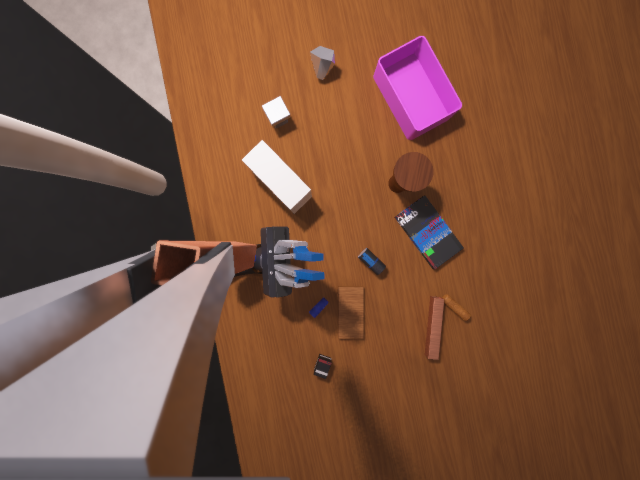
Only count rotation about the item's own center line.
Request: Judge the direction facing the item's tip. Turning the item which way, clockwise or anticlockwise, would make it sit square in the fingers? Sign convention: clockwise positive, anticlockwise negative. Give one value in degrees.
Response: 9
